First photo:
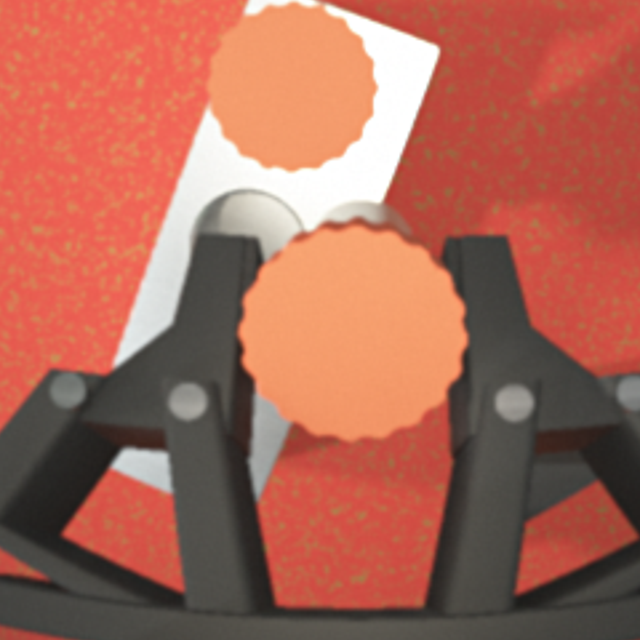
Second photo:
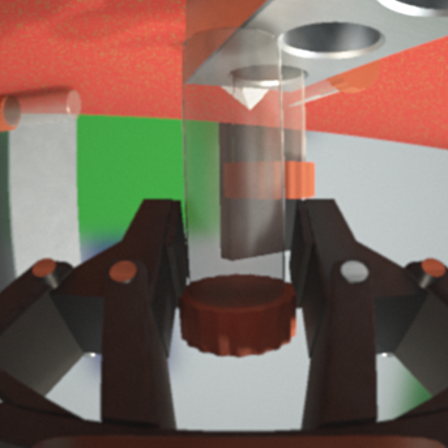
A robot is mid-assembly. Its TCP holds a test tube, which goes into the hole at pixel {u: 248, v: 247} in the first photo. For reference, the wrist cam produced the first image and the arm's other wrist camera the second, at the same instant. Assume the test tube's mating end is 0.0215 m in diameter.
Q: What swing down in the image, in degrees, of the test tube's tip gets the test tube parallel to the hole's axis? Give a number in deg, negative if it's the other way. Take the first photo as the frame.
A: -1
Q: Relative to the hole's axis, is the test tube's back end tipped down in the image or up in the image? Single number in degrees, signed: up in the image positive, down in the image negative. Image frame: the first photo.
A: 1
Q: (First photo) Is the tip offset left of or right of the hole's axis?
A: right
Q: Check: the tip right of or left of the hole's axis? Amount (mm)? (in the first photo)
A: right, 22.6 mm
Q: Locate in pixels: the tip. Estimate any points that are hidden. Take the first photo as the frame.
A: [361, 250]
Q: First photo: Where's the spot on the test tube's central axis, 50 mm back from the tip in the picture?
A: [355, 308]
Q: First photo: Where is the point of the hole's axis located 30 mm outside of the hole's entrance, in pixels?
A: [222, 280]
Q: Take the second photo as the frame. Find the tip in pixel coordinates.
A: [230, 41]
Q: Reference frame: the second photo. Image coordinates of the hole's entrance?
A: [331, 42]
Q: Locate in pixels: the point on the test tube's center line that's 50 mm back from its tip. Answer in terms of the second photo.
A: [236, 268]
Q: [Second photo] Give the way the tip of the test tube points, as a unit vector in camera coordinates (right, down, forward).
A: [-0.03, -1.00, -0.09]
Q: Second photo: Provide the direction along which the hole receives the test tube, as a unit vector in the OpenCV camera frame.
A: [-0.01, -1.00, -0.07]
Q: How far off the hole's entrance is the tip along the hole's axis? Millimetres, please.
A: 0.4 mm
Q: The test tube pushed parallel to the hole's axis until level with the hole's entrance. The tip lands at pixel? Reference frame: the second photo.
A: [230, 40]
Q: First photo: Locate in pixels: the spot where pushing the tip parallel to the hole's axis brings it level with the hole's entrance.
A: [361, 250]
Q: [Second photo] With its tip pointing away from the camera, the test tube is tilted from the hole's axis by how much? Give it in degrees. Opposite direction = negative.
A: -1
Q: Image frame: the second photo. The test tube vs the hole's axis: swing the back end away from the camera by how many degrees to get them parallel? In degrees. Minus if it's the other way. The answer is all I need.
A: -1
